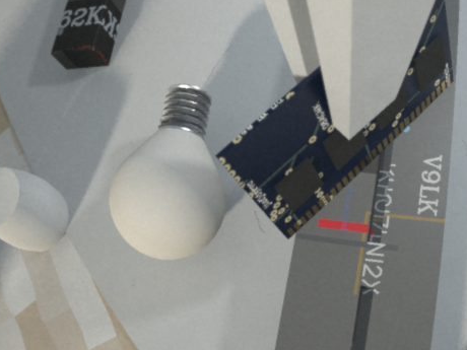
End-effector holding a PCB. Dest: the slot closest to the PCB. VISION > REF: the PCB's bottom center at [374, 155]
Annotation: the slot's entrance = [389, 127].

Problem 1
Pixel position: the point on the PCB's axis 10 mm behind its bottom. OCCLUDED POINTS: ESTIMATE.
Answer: [366, 135]
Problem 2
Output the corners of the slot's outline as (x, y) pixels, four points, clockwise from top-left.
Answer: [395, 29], [406, 30], [380, 243], [366, 241]
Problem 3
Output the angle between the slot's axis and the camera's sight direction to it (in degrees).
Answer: 24°
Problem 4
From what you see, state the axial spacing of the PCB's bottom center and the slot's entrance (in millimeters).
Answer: 2.4 mm
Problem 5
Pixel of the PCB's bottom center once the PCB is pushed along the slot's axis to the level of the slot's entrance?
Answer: [374, 159]
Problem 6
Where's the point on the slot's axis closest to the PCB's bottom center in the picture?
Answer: [388, 123]
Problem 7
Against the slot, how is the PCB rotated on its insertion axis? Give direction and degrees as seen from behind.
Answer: Clockwise 37°
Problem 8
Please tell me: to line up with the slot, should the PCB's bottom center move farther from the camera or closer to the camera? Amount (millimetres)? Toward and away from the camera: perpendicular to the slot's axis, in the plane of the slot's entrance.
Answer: Farther, 8.3 mm
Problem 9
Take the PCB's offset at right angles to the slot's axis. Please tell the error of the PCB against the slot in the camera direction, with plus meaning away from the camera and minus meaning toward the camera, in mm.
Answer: -8.3 mm
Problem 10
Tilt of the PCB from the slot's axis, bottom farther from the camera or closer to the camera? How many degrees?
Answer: Closer, 10°
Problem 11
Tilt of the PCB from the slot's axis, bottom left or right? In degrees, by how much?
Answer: Right, 6°
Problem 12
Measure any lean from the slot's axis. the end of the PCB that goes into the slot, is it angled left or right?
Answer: right
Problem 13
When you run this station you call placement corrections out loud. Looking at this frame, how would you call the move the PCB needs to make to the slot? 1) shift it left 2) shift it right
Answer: 2
